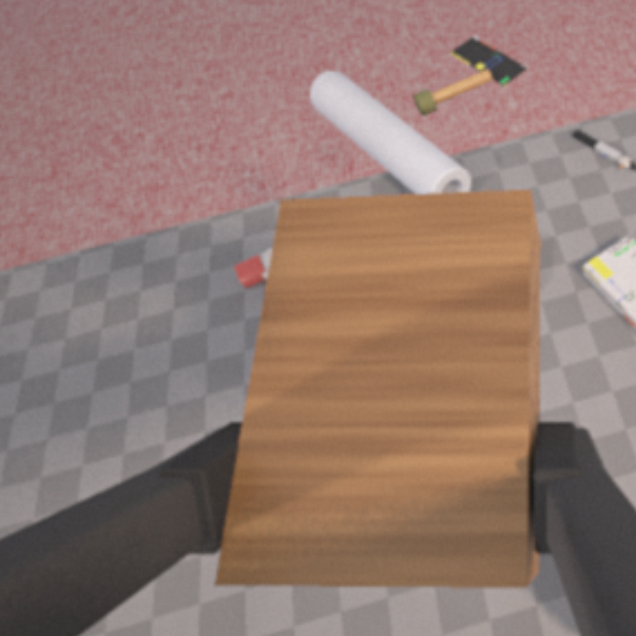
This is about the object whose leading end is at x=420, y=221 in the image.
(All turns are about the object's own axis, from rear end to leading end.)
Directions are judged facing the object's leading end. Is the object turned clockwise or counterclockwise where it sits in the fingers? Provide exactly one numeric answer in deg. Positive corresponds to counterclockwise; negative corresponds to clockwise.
-4
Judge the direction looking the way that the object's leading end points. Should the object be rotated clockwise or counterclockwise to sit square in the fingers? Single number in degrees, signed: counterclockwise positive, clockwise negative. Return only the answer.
-4
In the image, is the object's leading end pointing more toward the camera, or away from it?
away
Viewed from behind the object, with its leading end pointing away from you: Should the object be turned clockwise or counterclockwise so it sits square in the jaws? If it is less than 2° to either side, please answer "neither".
clockwise
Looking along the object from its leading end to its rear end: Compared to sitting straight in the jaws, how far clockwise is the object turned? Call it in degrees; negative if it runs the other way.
4
